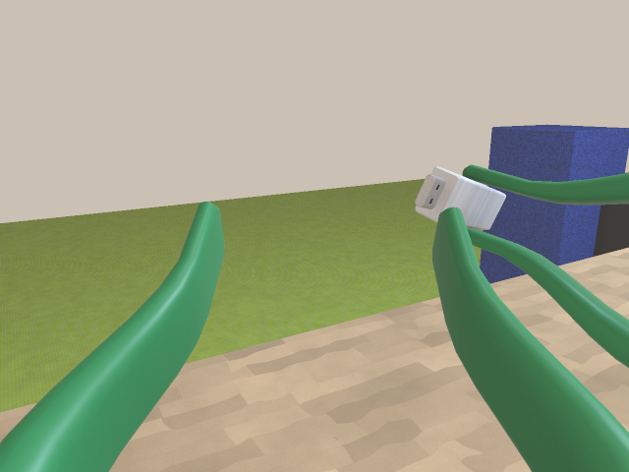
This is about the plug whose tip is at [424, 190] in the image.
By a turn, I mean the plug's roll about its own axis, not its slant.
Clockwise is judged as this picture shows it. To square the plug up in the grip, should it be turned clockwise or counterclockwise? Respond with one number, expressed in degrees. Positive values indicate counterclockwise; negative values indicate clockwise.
6
